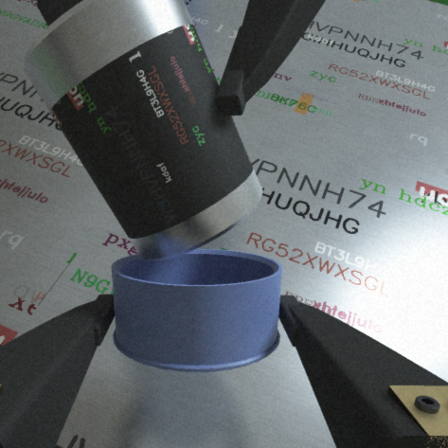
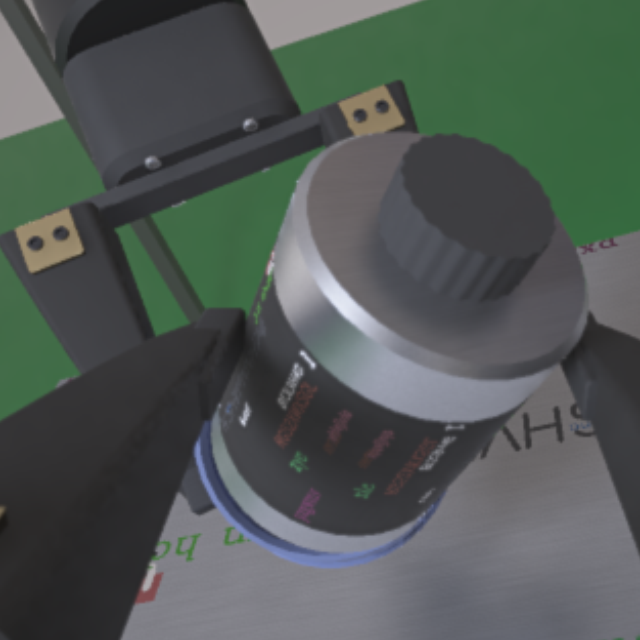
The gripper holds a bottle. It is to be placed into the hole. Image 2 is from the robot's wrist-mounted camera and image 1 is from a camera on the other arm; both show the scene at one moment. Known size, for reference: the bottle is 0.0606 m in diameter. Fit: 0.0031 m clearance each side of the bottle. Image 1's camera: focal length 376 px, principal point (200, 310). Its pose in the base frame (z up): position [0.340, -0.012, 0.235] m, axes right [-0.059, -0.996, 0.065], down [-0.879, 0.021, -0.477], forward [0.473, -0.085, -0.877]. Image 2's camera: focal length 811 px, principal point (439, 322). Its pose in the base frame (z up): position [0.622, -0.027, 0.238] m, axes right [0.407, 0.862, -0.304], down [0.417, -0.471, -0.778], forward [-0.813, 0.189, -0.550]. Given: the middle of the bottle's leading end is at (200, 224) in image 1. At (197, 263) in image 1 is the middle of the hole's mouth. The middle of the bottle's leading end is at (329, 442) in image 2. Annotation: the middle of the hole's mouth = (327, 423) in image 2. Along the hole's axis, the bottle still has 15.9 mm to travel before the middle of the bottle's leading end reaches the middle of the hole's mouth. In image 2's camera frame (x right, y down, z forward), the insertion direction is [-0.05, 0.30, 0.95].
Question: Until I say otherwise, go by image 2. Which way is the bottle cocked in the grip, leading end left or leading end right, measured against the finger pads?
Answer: Left

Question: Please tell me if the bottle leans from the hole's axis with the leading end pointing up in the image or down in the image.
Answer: Down

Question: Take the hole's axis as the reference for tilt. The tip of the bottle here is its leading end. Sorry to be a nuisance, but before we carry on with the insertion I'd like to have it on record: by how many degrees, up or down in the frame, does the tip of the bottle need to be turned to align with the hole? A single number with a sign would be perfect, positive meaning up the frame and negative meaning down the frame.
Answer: +20.1°

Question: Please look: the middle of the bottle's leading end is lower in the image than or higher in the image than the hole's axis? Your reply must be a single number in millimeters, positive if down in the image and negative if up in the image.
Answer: 7.7

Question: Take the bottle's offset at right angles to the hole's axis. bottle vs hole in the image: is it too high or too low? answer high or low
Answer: low

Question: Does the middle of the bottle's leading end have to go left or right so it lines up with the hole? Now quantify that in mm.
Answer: Left, 2.1 mm

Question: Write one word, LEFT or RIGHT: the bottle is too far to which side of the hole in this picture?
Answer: RIGHT
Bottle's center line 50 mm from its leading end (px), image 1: (141, 111)
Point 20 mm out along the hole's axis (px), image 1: (197, 216)
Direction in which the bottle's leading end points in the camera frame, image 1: [0.45, 0.77, 0.44]
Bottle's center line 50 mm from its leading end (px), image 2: (396, 331)
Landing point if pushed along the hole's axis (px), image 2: (333, 451)
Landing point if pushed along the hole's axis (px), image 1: (200, 259)

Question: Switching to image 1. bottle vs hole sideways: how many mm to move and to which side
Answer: 1.4 mm, left

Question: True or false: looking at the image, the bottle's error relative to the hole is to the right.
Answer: True
